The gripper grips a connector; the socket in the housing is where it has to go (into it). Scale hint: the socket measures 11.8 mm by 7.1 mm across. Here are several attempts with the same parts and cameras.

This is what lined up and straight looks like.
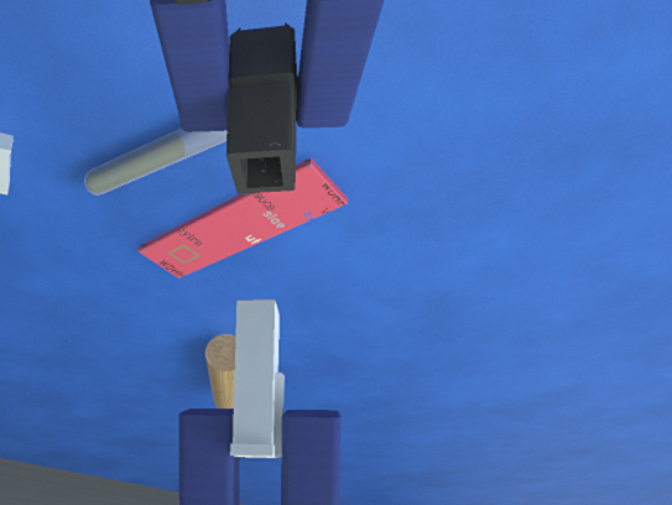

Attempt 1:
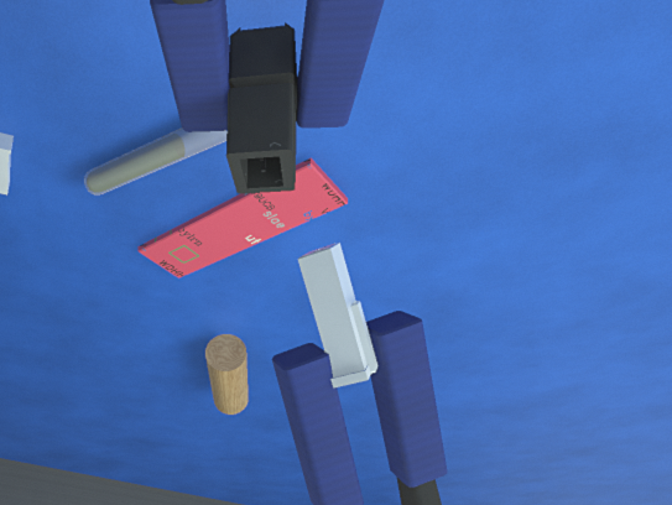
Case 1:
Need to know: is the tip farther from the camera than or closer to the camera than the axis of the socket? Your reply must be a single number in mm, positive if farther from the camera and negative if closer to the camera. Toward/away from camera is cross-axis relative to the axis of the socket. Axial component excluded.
13.5
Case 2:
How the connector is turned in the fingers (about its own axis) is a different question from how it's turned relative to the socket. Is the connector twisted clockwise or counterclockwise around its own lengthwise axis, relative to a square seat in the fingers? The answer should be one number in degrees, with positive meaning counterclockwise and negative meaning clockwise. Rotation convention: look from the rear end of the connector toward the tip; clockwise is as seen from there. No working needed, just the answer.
30.0

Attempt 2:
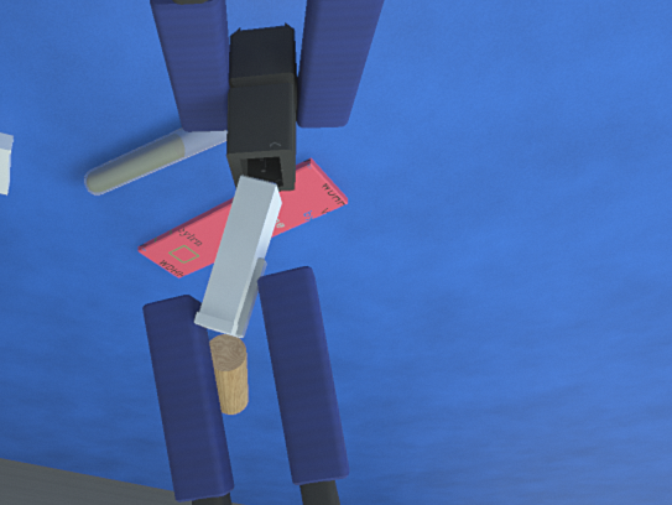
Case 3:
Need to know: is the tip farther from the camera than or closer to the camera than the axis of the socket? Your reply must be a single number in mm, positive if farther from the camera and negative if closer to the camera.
0.1
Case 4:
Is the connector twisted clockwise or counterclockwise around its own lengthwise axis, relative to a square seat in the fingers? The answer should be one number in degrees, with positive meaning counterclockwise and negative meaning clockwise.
-2.2

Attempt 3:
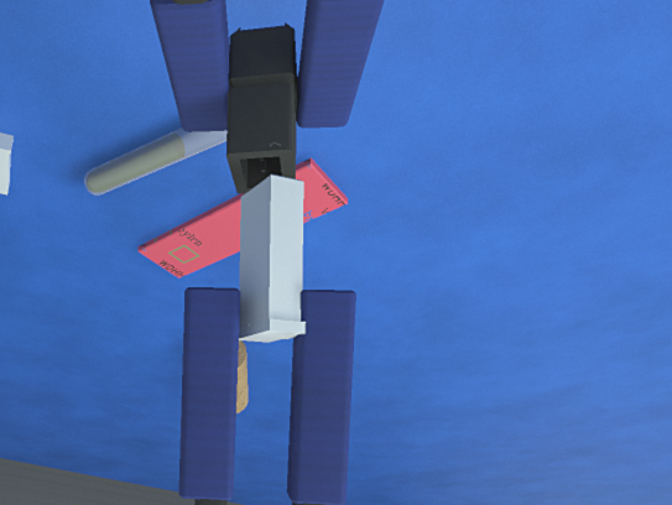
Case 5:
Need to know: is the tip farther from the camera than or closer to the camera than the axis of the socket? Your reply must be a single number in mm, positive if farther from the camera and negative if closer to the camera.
-0.8
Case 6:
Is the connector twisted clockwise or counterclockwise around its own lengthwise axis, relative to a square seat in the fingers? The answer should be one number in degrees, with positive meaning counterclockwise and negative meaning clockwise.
-26.8
